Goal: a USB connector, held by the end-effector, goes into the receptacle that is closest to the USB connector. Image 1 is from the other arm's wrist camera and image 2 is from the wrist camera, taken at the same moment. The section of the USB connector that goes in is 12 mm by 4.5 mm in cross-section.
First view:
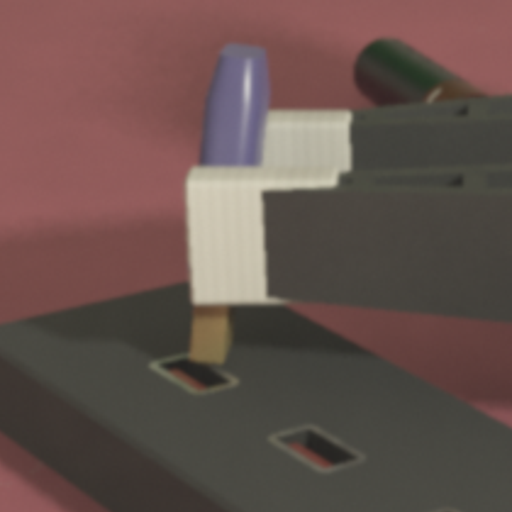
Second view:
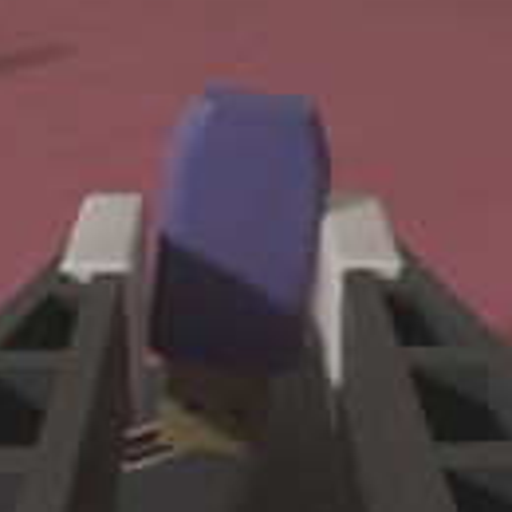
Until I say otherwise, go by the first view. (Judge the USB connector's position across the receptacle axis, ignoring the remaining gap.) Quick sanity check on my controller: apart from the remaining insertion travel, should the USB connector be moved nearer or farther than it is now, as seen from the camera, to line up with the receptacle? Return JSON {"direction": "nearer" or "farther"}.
{"direction": "nearer"}
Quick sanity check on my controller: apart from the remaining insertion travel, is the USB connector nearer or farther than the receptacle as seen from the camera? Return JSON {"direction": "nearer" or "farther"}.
{"direction": "farther"}
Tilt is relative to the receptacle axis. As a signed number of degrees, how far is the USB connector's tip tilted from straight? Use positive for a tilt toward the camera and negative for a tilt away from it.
+5°
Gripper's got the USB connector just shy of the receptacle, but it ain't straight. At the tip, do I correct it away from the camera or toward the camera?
Away
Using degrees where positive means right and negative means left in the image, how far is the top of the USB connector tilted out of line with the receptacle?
9°
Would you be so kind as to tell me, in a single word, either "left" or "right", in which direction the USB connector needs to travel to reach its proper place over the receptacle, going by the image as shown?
left
